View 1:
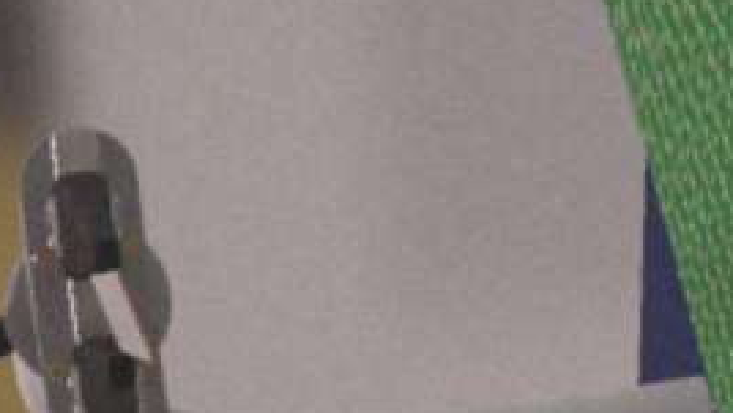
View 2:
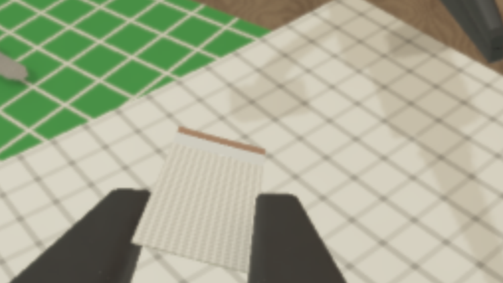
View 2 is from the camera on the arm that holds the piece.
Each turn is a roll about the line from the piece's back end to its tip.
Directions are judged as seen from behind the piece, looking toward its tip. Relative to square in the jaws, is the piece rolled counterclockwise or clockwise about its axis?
Clockwise
